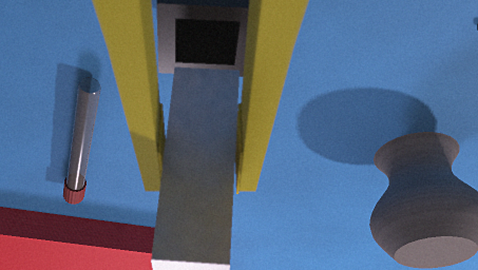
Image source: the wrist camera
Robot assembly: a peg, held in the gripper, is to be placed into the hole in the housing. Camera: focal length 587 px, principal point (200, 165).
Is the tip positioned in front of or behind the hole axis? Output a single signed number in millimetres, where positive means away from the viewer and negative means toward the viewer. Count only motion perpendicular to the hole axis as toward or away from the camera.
6
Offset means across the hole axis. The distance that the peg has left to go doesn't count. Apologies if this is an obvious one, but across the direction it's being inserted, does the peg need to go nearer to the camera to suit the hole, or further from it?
nearer
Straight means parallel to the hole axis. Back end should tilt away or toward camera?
toward
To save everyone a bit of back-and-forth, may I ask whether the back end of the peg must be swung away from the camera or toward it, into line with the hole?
Toward
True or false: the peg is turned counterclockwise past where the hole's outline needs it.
True
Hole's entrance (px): (206, 42)
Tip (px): (206, 88)
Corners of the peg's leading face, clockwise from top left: (174, 66), (239, 70), (236, 108), (176, 105)
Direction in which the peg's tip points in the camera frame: [0.07, -0.86, 0.51]
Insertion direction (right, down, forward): [0.03, -0.85, 0.53]
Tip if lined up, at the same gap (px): (205, 76)
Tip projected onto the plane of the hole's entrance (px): (207, 56)
